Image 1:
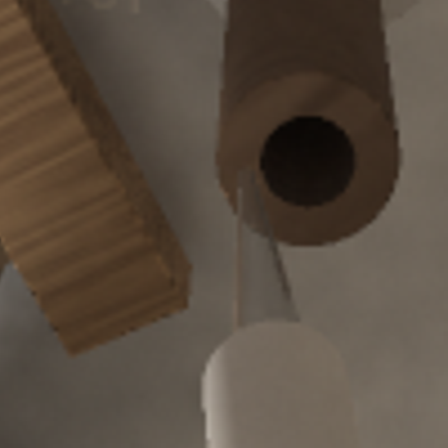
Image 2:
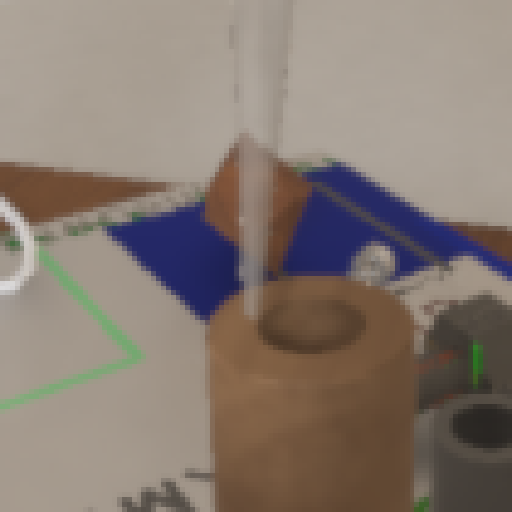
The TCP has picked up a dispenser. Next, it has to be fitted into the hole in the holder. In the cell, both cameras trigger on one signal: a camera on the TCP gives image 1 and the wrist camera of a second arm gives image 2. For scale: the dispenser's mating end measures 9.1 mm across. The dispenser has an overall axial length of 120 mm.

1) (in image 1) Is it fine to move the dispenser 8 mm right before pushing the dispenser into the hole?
No. Swing the dispenser's tail end 4 degrees left, pivoting on its leading end. Then make that move, and guide it straight in.
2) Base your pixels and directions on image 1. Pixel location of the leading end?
(246, 174)
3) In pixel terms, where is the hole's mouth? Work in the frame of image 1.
(308, 162)
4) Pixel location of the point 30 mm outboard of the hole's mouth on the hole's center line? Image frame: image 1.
(310, 263)
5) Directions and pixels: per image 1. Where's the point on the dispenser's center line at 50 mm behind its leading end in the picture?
(272, 362)
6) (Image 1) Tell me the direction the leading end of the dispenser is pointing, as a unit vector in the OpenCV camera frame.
[-0.08, -0.61, 0.79]
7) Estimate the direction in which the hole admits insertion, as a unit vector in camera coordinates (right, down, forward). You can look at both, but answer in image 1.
[-0.01, -0.61, 0.79]
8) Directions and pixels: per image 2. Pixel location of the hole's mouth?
(311, 324)
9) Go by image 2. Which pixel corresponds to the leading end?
(252, 313)
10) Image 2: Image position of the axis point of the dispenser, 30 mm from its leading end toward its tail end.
(261, 45)
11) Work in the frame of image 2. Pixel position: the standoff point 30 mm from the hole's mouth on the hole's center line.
(307, 73)
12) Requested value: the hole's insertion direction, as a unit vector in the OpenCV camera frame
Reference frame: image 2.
[-0.01, 0.95, 0.30]
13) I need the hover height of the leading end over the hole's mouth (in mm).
4 mm
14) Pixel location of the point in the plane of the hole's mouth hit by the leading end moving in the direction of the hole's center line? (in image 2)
(253, 349)
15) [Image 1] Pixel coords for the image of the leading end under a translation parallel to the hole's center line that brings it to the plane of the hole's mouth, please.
(246, 160)
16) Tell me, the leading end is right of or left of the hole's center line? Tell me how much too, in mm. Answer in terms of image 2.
Left, 7 mm
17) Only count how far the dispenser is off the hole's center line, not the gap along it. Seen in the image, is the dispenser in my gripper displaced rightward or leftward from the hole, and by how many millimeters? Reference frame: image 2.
Leftward, 7 mm
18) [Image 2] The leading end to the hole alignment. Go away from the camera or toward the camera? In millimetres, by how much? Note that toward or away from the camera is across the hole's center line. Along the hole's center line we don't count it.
Away, 5 mm
